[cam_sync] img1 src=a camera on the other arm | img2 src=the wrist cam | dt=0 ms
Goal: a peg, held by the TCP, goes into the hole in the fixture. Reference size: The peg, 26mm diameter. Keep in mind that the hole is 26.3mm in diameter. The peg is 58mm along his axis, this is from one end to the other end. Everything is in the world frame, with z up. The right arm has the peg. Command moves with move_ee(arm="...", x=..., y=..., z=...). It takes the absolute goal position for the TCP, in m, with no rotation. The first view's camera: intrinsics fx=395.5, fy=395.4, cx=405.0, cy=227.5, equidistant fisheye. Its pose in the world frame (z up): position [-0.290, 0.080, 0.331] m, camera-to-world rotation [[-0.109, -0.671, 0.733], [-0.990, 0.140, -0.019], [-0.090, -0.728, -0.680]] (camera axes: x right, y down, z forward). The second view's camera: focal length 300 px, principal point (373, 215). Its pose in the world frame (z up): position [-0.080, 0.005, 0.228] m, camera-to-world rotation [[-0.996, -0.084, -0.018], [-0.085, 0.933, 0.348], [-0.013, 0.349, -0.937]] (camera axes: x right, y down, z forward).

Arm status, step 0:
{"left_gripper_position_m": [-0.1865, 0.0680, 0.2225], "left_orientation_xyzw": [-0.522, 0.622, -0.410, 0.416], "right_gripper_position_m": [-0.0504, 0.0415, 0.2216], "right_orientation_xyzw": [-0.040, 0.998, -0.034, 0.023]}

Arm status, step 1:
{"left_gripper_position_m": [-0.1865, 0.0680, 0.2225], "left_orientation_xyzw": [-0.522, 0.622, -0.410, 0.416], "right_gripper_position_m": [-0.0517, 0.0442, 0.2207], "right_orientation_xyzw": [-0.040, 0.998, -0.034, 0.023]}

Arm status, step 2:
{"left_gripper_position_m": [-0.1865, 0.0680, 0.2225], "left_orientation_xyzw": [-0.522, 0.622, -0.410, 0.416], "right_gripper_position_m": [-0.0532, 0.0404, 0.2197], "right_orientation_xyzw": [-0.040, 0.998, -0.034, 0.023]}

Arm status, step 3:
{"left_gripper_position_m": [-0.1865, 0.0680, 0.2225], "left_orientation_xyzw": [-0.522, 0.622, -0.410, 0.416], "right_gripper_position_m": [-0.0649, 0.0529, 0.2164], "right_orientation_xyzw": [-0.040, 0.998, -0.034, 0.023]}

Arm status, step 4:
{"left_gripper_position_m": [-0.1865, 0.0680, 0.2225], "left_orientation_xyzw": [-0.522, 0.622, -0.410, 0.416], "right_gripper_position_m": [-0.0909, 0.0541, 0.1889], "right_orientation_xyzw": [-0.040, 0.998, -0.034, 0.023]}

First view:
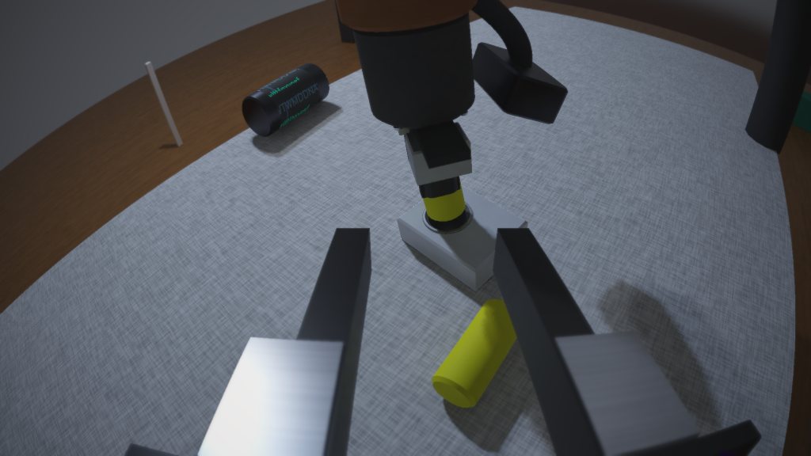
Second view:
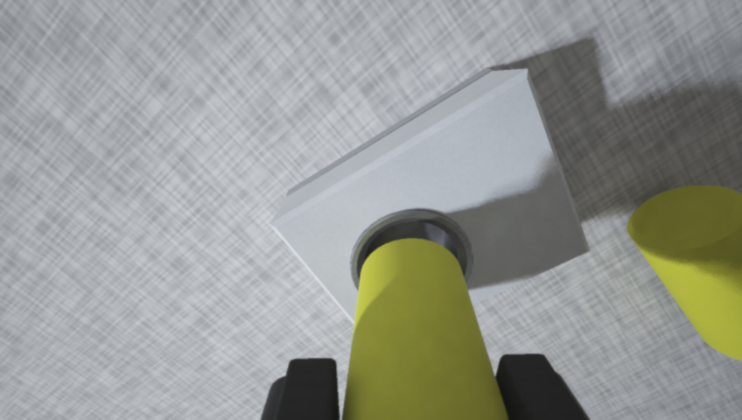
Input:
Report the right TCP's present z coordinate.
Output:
0.1889
